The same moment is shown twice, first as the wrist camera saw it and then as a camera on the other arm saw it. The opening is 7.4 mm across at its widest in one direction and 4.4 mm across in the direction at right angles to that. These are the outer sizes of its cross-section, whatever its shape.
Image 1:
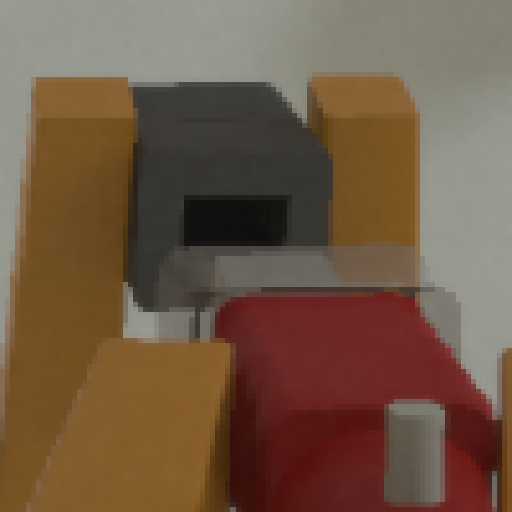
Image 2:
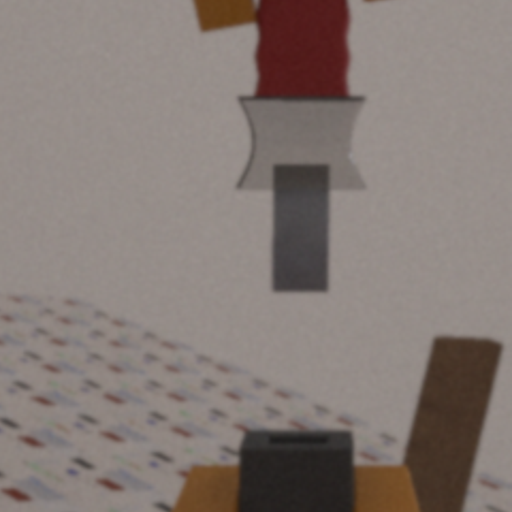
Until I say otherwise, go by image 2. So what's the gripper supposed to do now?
It's lined up and straight, so slide it straight in.
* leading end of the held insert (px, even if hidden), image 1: (266, 285)
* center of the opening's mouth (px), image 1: (234, 229)
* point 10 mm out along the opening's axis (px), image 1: (251, 259)
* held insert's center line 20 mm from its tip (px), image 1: (307, 361)
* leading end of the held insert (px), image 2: (300, 290)
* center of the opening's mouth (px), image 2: (297, 439)
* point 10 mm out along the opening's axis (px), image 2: (299, 356)
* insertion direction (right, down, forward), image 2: [-0.01, 0.99, -0.15]
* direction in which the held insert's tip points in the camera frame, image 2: [0.00, 0.99, -0.14]
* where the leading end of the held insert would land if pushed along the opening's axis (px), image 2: (298, 439)
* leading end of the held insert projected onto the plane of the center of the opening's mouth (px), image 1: (235, 230)
